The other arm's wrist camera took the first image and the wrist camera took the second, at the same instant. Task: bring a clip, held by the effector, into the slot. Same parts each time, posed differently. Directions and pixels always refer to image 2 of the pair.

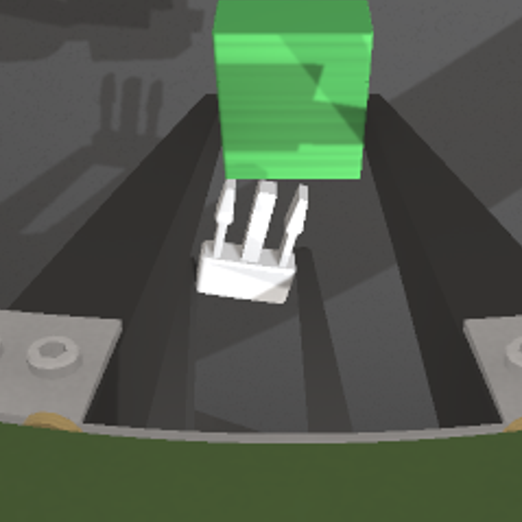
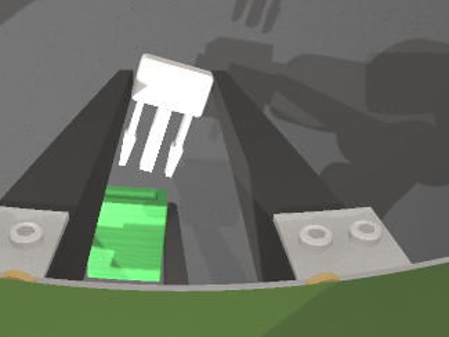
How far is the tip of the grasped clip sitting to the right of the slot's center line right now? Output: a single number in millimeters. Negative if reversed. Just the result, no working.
+7
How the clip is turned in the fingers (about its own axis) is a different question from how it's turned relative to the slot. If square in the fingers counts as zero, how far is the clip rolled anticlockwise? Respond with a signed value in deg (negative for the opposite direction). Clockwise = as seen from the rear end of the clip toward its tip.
+3.4
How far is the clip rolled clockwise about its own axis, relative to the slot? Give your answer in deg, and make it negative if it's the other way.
-0.3

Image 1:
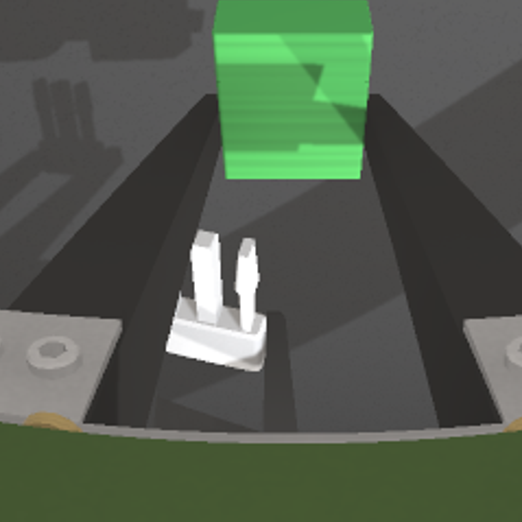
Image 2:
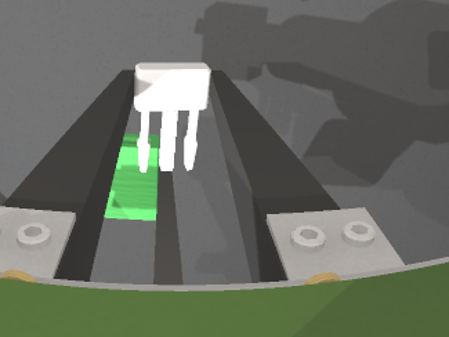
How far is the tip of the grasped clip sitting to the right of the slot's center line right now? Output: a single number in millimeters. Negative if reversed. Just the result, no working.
+19
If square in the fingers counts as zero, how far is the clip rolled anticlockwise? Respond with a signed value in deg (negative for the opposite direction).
+11.8
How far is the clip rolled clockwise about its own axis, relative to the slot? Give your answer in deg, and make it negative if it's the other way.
-12.0

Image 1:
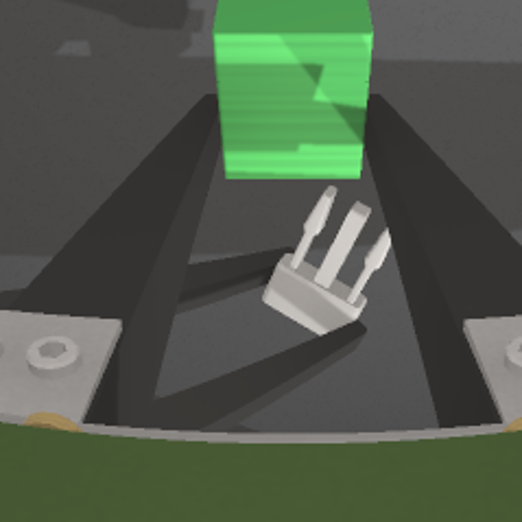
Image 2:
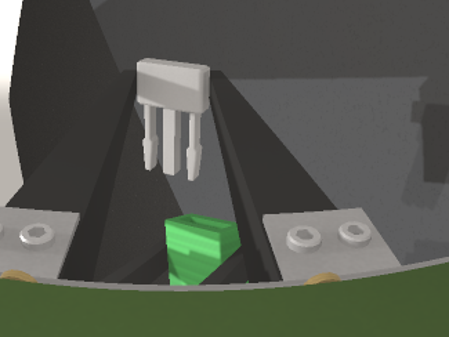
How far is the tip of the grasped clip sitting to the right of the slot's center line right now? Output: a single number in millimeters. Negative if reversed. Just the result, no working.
-12
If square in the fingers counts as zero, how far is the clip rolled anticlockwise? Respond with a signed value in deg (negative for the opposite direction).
-26.3
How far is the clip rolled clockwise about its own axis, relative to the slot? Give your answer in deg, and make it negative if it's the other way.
-26.6

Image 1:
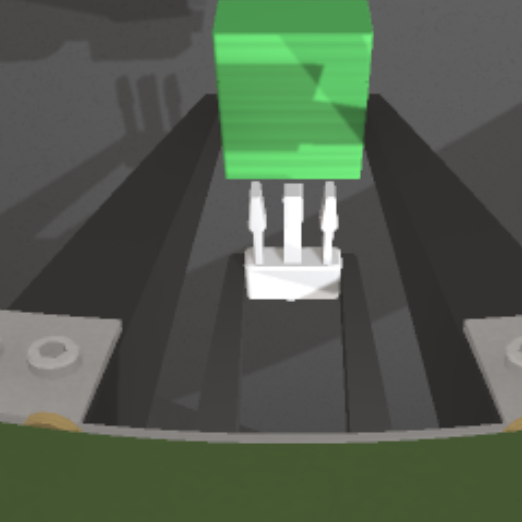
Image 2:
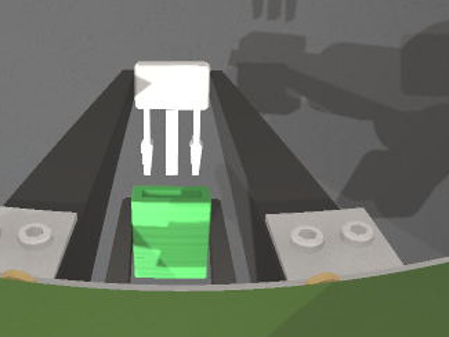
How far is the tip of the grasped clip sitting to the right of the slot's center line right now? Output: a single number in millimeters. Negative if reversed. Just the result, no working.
0
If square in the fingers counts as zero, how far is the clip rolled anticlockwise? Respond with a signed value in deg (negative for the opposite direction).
0.0
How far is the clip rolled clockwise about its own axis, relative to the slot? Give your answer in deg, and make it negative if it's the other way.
0.0
